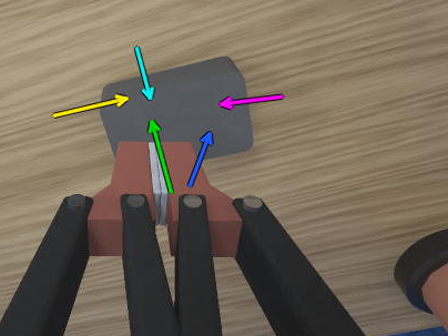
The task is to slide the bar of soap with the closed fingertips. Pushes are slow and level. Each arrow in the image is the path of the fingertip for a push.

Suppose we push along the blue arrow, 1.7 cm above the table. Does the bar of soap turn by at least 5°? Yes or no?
Yes
